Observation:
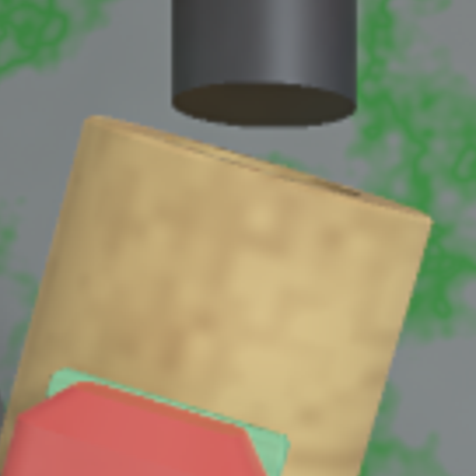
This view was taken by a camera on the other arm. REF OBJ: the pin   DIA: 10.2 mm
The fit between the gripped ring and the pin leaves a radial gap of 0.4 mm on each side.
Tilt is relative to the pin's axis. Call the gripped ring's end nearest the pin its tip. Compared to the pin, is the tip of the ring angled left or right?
Right.
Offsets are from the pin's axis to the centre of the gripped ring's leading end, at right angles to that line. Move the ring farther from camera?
Yes
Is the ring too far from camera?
No
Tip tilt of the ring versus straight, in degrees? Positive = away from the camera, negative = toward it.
-14.8°
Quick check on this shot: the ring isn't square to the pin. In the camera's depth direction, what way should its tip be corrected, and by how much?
Away from the camera, 14.8°
